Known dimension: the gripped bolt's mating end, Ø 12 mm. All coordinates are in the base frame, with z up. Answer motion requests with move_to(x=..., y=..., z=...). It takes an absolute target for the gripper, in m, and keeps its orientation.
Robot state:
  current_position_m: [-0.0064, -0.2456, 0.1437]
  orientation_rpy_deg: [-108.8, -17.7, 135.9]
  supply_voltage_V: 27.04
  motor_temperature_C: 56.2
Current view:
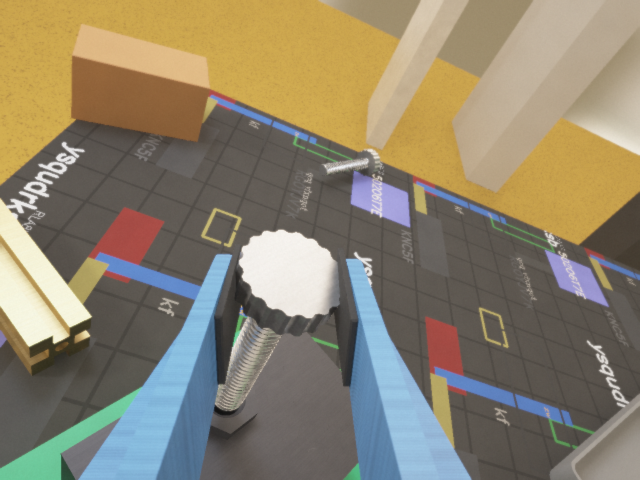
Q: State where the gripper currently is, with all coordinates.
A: [-0.0064, -0.2456, 0.1437]
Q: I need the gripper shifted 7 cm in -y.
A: move_to(x=-0.0064, y=-0.3156, z=0.1437)
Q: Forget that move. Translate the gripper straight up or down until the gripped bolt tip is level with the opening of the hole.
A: move_to(x=-0.0064, y=-0.2456, z=0.1338)
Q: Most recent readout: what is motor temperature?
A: 56.2 C
